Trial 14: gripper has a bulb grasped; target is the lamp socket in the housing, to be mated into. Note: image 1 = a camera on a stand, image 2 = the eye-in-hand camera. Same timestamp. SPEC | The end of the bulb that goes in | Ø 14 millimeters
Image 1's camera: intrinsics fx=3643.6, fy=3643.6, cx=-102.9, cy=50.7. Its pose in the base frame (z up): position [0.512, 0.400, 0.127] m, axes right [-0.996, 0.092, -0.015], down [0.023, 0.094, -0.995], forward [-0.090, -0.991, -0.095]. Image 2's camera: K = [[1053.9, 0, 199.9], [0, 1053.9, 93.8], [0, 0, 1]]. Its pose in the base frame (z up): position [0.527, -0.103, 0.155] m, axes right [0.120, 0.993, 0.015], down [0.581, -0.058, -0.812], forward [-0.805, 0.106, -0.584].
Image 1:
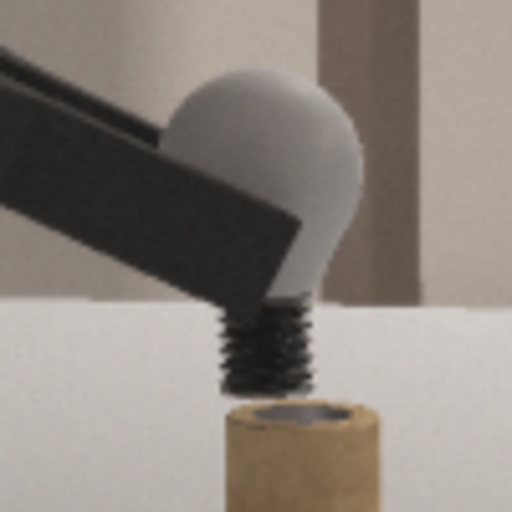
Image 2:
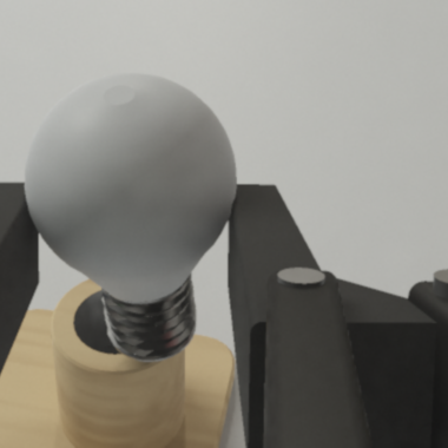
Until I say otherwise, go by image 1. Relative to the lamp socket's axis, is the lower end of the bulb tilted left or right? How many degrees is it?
2° right
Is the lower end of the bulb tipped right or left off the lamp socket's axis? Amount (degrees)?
2° right
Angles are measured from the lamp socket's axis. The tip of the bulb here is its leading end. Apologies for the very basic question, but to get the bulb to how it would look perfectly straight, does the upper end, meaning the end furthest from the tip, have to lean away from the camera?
No
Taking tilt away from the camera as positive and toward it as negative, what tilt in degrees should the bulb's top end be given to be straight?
-5°
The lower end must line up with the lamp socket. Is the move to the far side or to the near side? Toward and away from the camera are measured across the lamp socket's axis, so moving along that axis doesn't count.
Far side
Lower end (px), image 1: (267, 393)
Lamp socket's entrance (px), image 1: (302, 413)
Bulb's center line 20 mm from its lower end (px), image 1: (262, 250)
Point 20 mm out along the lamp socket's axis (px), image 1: (302, 273)
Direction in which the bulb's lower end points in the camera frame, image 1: [0.04, 1.00, 0.01]
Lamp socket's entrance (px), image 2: (118, 319)
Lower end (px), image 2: (153, 328)
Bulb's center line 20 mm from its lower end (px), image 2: (139, 236)
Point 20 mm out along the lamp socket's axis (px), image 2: (114, 227)
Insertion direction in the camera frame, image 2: [-0.02, 0.81, 0.58]
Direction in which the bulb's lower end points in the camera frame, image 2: [0.07, 0.79, 0.60]
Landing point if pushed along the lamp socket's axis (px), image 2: (153, 345)
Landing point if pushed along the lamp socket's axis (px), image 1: (267, 422)
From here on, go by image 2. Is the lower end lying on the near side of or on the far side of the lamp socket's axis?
Near side
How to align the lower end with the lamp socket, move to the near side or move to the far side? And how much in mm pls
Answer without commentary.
5.8 mm to the far side
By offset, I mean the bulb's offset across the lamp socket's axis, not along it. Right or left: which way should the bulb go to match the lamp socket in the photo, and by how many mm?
Left, 5.4 mm
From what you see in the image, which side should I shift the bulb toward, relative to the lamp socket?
The left
